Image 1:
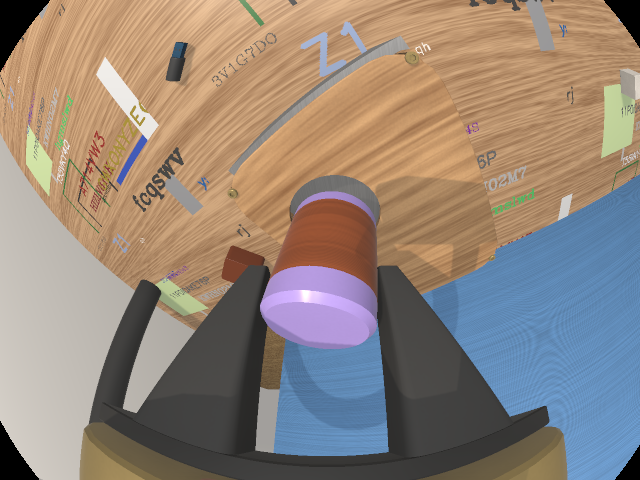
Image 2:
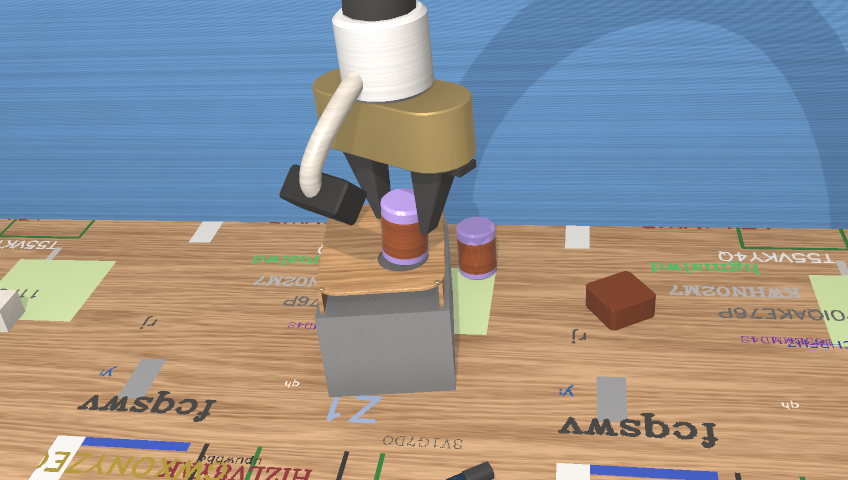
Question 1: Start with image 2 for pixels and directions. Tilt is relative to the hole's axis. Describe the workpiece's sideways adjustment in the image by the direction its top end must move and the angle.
Left, 4°
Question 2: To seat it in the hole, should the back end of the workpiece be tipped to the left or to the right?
left
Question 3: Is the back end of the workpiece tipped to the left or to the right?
right
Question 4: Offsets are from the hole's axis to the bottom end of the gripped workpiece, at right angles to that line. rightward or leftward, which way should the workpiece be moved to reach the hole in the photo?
leftward
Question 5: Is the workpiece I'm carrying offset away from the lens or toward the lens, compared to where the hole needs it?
It's offset away from the lens.
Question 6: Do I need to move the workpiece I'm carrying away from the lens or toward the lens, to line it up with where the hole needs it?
I need to move it toward the lens.
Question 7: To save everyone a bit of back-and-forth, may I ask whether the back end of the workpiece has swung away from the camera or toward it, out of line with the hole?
Toward
